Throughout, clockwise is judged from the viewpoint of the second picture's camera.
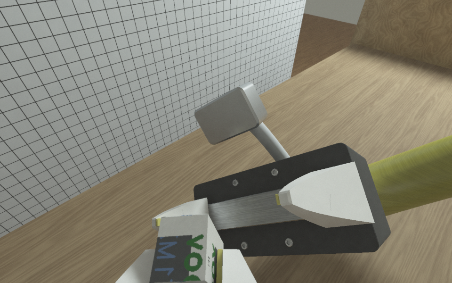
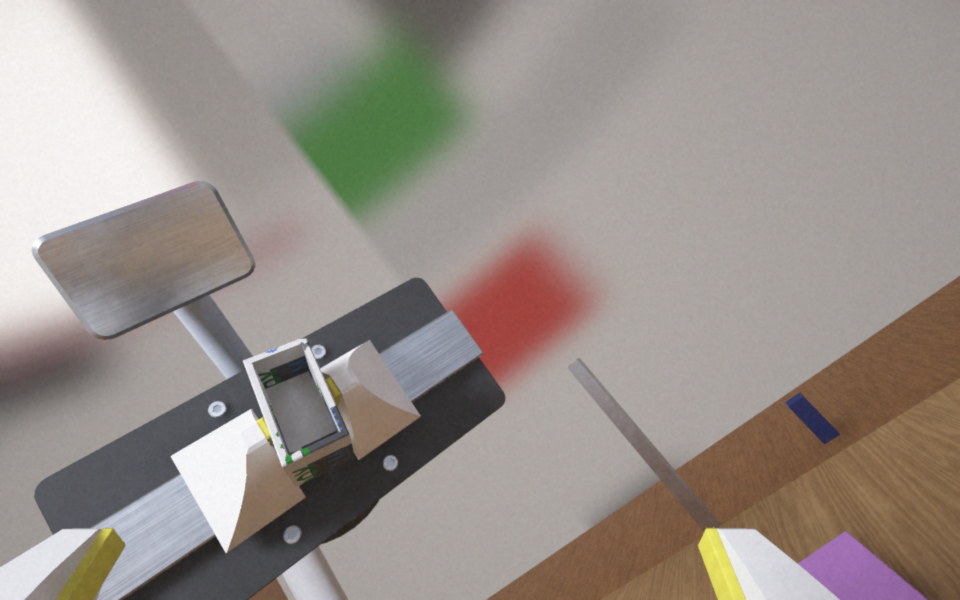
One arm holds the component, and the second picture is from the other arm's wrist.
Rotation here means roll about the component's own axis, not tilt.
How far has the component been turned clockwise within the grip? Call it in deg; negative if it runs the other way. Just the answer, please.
+9.1
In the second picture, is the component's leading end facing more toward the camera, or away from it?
Toward
